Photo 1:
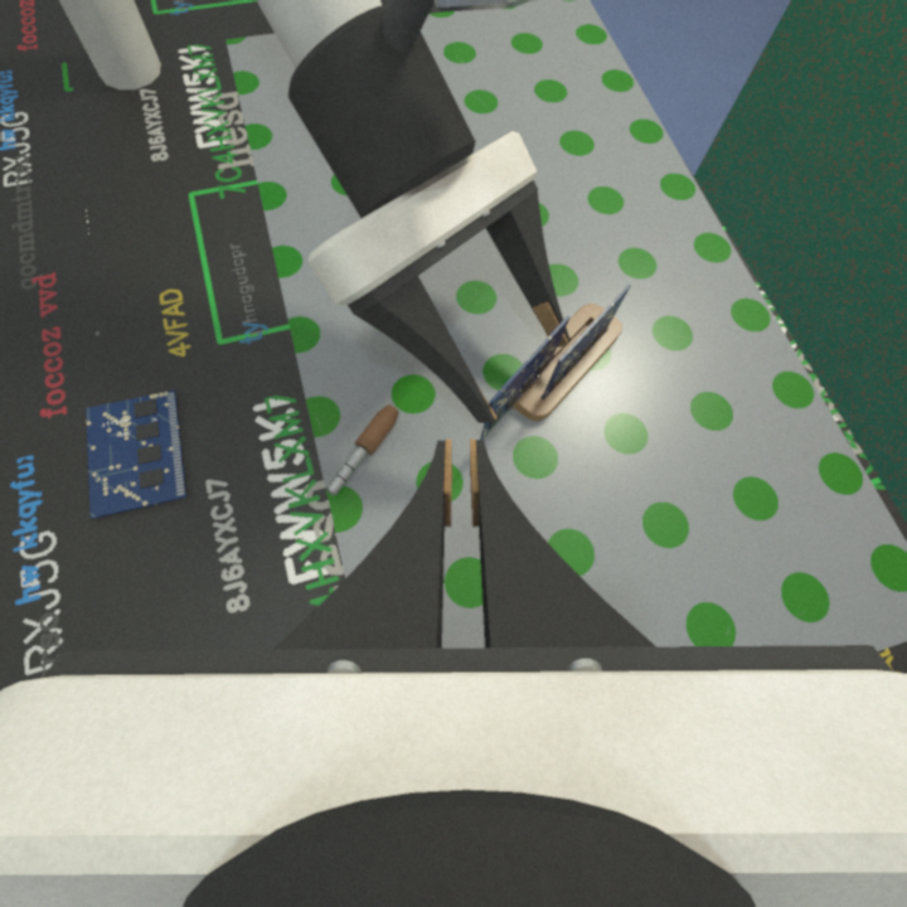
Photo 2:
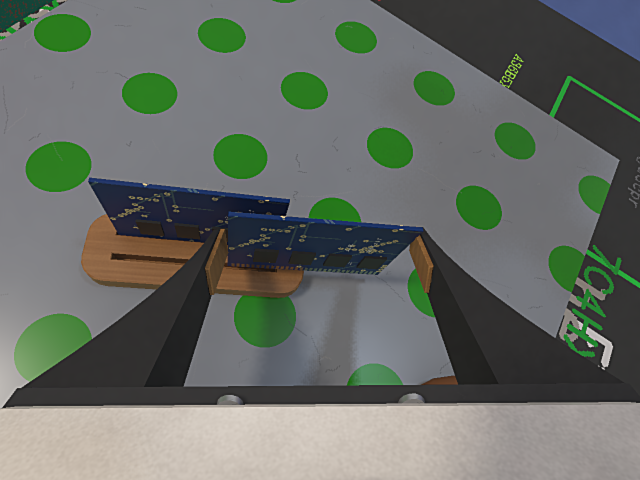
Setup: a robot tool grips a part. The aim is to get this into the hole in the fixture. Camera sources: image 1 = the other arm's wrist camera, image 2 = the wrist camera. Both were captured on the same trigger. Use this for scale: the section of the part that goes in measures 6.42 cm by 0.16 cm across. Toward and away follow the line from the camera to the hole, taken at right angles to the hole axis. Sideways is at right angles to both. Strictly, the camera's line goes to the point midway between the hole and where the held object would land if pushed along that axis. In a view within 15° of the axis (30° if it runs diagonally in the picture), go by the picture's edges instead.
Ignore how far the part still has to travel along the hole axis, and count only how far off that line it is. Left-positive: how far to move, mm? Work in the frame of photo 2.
44 mm

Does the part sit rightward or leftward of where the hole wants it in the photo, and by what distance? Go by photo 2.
Rightward, 44 mm

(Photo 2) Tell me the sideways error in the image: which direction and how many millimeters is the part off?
Right, 44 mm
